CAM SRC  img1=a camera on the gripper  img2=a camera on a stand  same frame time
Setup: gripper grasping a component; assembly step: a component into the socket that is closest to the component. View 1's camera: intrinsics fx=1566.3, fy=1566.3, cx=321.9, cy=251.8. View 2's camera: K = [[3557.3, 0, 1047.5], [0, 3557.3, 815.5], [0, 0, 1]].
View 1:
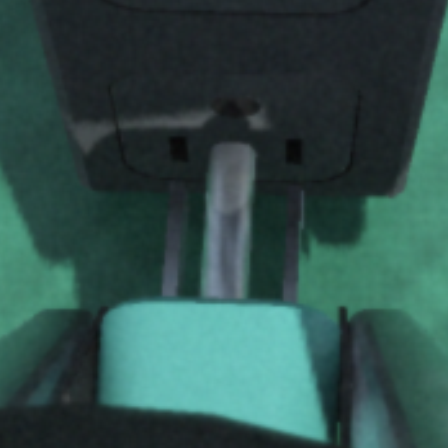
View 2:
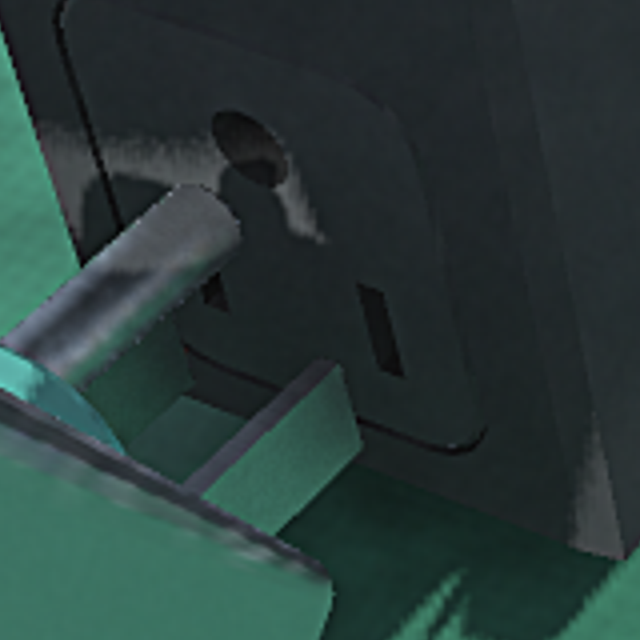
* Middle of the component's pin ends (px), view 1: (235, 171)
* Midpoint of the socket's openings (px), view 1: (236, 130)
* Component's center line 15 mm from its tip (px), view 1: (227, 303)
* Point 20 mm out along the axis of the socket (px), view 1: (231, 309)
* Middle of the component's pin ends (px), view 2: (238, 297)
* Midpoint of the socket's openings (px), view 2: (272, 230)
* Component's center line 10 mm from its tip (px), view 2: (122, 402)
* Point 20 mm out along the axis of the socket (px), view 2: (47, 452)
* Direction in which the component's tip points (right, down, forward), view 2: [0.51, -0.66, 0.55]
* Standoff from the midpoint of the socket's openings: 3.9 mm
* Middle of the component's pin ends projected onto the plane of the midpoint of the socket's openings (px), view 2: (280, 255)
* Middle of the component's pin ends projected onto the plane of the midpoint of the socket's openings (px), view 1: (236, 138)
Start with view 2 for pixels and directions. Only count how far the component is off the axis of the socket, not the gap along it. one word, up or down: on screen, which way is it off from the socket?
down
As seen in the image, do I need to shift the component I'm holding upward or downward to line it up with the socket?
upward
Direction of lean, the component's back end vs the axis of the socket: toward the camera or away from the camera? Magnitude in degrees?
0°
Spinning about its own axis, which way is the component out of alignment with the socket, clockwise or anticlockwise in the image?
It's out anticlockwise.
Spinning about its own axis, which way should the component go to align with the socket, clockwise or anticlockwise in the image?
It should go clockwise.
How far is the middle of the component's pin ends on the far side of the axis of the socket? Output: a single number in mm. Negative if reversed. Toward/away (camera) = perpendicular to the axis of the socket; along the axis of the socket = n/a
1.4
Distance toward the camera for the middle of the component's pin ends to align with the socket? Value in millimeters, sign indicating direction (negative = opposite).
1.4
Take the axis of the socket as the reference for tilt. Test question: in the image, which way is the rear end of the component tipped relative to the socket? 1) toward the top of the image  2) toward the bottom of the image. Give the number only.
1
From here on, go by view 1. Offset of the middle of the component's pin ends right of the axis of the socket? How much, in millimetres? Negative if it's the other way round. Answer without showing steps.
0.1
